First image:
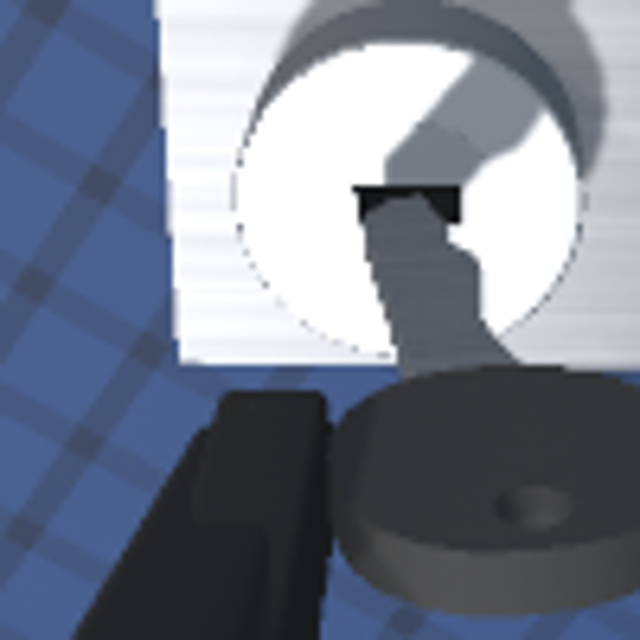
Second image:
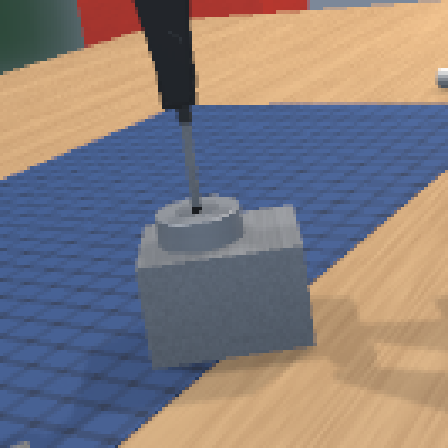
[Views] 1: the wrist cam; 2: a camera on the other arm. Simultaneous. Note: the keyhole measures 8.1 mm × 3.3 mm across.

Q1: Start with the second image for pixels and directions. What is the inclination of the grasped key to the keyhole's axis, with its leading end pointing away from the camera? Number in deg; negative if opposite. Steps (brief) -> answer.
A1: If it were straight, the grasped key would be seen about 73° from end-on
It's seen about 62° from end-on
Its tail end leans 73 - 62 = 11° towards the camera, so its leading end points away from the camera
=> 11
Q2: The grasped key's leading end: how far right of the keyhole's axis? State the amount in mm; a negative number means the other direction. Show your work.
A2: Leading end at (196, 205), keyhole at (197, 209)
Gap along the axis ≈ 1.4 mm
Pushed straight in, it lands at (196, 209)
Its miss has a component of 0.3 px left
Scale that way ≈ 3.37 px/mm
Offset = 0.3 / 3.37 = 0.1 mm
=> -0.1
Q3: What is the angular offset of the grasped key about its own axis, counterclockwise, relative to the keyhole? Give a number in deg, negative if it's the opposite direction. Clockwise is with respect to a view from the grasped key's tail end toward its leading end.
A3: 1
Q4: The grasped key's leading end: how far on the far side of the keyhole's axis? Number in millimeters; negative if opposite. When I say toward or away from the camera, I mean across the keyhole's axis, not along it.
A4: 0.0
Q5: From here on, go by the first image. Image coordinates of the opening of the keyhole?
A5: (409, 205)
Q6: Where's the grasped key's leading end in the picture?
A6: (408, 214)
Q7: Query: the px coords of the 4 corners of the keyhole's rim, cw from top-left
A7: (353, 183), (464, 185), (464, 226), (354, 225)
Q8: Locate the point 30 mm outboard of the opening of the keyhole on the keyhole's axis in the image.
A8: (382, 420)
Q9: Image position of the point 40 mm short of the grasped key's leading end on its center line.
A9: (521, 505)
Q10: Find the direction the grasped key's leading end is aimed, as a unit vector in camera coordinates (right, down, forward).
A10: [-0.20, -0.34, 0.92]
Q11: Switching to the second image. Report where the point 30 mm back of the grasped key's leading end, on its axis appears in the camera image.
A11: (184, 112)
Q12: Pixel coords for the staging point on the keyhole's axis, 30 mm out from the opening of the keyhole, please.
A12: (181, 110)
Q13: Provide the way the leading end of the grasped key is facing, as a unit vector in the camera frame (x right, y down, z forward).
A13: [0.07, 0.90, 0.43]
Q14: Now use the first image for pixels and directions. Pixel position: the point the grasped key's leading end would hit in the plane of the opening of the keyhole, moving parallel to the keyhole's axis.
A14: (409, 206)
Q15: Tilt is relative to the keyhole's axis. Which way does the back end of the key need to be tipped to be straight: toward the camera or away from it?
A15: The back end needs to be tipped away from the camera.
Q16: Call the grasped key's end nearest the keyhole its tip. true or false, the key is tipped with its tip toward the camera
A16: false
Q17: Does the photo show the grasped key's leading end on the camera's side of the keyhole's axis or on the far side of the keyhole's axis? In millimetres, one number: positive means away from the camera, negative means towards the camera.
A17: 0.1
